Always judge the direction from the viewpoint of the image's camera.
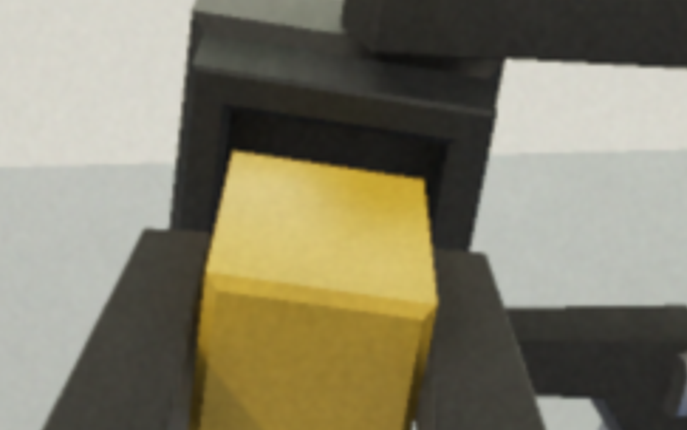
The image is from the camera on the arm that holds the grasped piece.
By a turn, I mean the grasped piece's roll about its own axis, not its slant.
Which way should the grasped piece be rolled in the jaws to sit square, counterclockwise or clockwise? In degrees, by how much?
counterclockwise, 4°
